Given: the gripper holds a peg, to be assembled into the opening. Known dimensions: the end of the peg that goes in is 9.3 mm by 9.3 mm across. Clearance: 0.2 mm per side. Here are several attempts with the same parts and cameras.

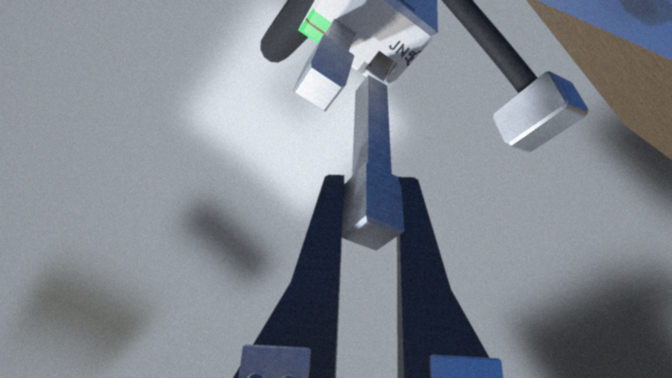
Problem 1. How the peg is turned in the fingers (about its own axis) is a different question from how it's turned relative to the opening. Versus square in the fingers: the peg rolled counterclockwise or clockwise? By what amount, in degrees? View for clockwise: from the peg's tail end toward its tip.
32° clockwise
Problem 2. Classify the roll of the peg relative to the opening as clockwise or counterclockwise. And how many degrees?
1° counterclockwise
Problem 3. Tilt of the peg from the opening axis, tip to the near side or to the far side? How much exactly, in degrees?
3° to the near side
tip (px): (371, 88)
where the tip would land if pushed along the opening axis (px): (373, 77)
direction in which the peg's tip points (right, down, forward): [0.06, -0.77, 0.64]

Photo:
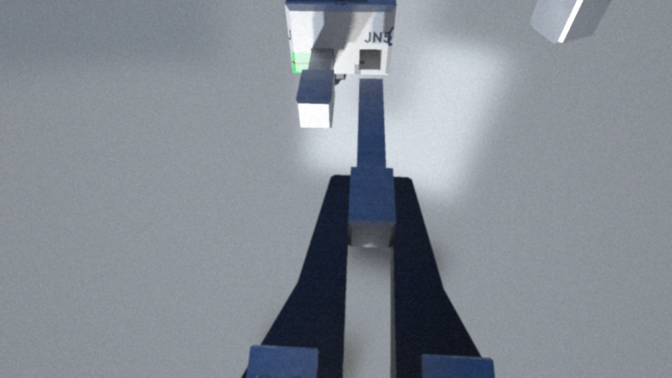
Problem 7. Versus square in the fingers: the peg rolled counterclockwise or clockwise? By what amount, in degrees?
0°
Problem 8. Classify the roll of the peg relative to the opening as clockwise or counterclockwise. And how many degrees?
0°
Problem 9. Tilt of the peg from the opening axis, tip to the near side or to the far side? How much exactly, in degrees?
0°
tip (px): (370, 88)
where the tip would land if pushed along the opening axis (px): (370, 59)
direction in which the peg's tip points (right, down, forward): [0.06, -0.77, 0.64]

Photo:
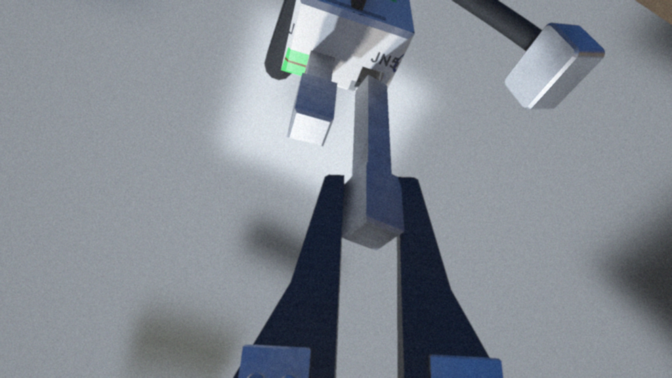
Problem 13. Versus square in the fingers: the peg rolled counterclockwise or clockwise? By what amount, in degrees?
32° clockwise
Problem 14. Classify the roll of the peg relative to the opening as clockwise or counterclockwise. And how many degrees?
14° clockwise
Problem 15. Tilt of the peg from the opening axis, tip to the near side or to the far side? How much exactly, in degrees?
1° to the near side
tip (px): (371, 88)
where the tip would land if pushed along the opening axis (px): (371, 83)
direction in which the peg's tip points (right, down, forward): [0.06, -0.77, 0.64]

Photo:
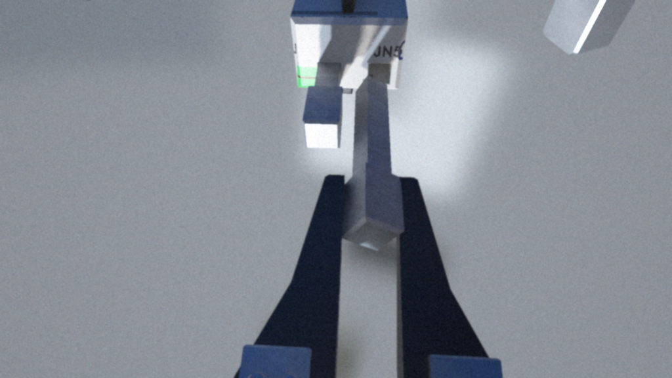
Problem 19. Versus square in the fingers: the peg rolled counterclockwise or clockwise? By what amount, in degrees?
30° clockwise
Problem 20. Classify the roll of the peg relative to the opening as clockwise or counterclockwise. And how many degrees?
30° clockwise
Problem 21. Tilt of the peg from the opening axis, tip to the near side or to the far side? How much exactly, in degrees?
0°
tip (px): (371, 88)
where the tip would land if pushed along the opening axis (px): (371, 74)
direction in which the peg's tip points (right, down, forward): [0.06, -0.77, 0.64]

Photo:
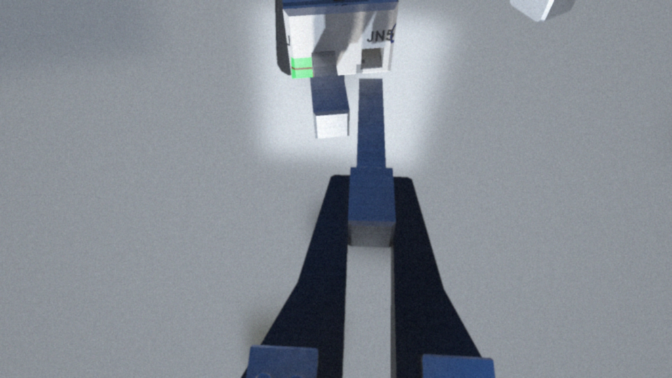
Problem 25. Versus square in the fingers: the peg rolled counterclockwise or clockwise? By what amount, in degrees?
1° counterclockwise
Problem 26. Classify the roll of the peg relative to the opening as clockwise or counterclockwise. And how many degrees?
1° counterclockwise
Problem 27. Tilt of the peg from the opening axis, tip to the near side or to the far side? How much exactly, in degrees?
5° to the far side
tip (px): (370, 88)
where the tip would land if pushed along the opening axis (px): (364, 62)
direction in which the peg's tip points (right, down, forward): [0.06, -0.77, 0.64]
